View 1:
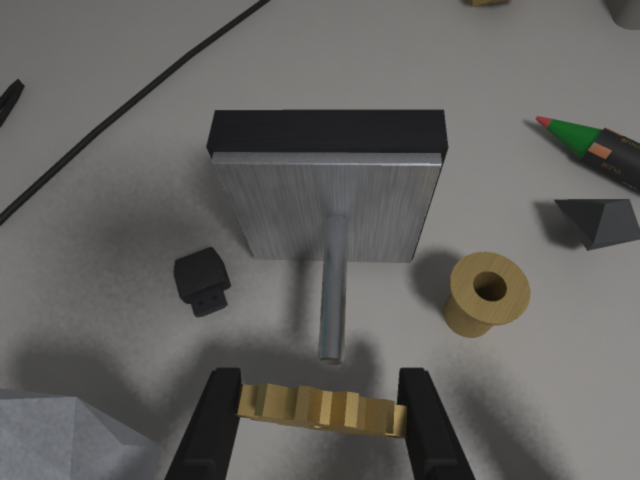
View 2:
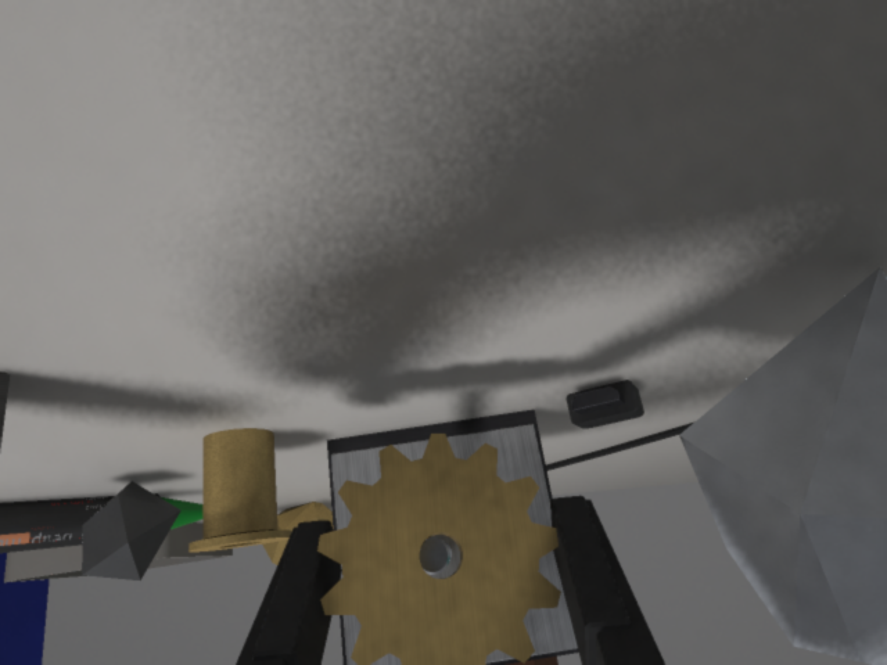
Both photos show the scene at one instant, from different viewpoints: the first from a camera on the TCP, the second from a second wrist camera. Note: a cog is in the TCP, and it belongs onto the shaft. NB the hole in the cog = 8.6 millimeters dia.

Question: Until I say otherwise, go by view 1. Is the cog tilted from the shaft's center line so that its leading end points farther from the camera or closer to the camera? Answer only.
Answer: closer
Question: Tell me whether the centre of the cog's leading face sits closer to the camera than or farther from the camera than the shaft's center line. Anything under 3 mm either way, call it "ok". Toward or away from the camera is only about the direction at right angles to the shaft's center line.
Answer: ok
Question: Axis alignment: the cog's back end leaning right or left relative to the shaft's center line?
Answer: left
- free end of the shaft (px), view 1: (330, 362)
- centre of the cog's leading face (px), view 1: (322, 398)
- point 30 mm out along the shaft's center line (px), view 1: (326, 476)
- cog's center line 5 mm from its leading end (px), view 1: (320, 417)
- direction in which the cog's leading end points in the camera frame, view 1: [0.12, -0.89, 0.44]
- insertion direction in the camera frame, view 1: [0.06, -0.88, 0.47]
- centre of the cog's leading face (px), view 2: (439, 556)
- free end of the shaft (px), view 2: (432, 555)
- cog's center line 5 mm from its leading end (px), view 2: (440, 555)
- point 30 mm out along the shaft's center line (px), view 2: (426, 557)
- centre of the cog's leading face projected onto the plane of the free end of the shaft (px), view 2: (441, 555)
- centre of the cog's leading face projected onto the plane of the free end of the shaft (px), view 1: (324, 362)
